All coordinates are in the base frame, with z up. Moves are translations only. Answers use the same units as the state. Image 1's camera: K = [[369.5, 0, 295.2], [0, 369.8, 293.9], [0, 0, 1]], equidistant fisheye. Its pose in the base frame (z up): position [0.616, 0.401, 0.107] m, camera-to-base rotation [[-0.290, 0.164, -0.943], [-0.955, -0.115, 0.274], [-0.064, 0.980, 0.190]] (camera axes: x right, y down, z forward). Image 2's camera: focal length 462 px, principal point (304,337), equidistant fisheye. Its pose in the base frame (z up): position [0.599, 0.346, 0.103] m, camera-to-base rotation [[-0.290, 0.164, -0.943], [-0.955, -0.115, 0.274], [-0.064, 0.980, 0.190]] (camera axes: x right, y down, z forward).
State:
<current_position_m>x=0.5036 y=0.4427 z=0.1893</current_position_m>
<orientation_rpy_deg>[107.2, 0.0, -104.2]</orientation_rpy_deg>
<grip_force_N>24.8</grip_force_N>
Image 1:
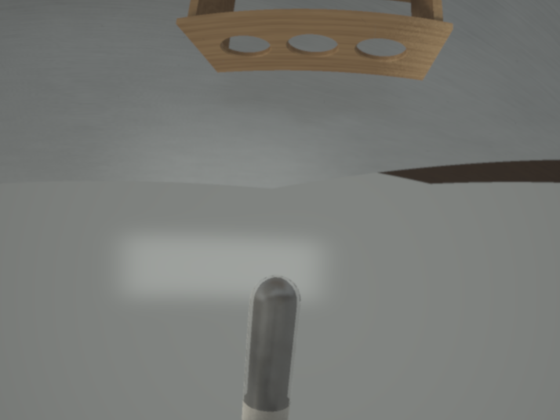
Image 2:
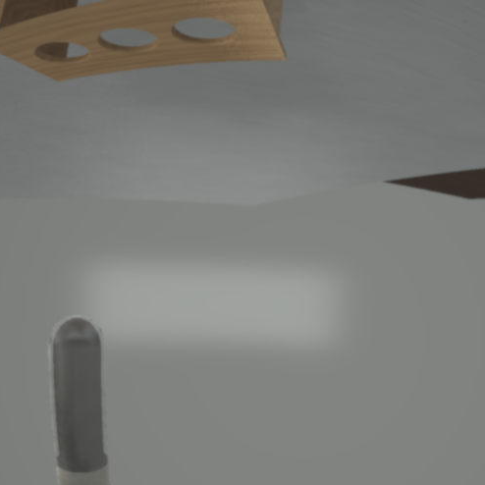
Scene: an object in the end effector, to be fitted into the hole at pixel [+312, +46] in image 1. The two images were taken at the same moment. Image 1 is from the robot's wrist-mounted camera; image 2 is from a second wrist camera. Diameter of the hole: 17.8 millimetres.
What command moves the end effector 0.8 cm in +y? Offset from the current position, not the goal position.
x=0.0000 y=0.0080 z=0.0000
